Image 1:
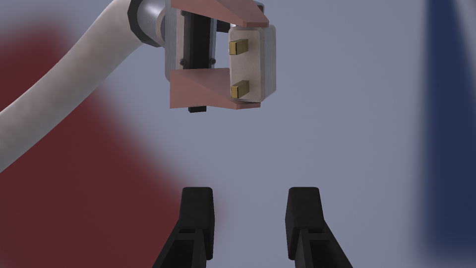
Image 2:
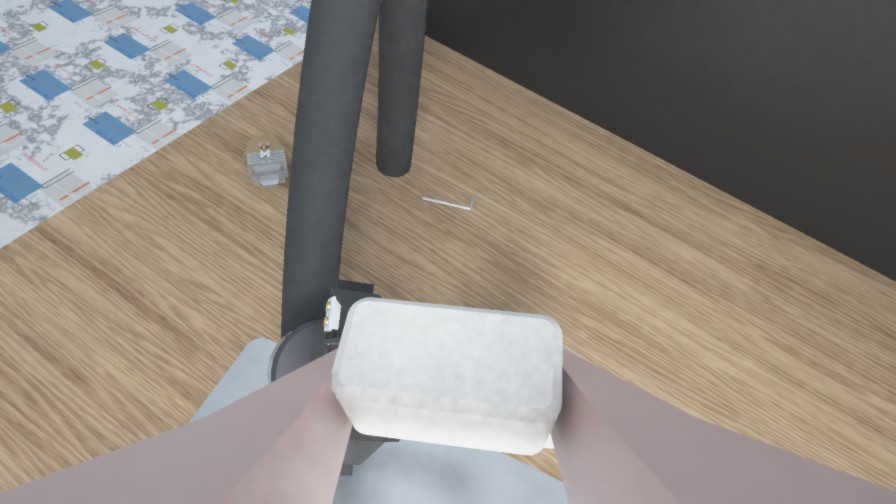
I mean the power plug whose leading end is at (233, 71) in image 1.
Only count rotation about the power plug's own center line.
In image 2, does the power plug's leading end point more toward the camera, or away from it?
away
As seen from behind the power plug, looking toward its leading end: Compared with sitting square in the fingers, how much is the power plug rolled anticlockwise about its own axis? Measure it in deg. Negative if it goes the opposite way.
-7.5
